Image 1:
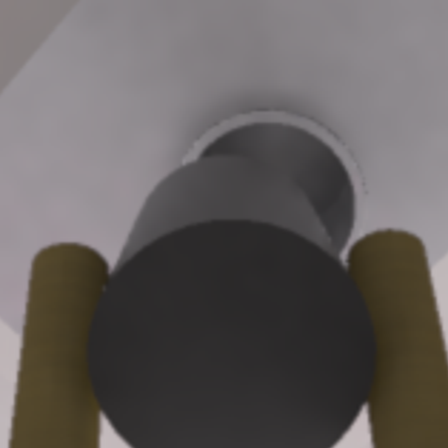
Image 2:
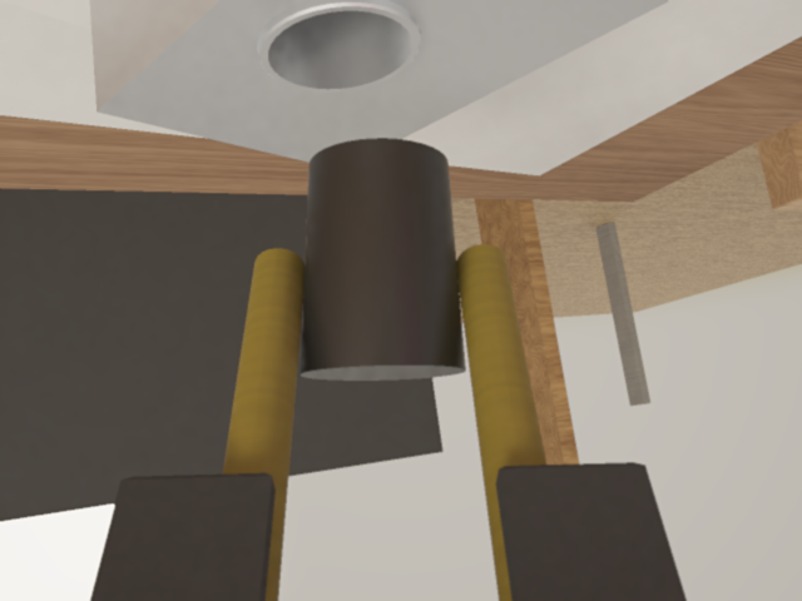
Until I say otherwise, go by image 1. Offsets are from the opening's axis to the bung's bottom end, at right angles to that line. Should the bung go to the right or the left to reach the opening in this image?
The right
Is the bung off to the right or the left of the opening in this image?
The left
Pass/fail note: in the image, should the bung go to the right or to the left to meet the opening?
To the right
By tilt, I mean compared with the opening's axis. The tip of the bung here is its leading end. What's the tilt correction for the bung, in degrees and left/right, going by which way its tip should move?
6° right
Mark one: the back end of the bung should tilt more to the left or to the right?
left
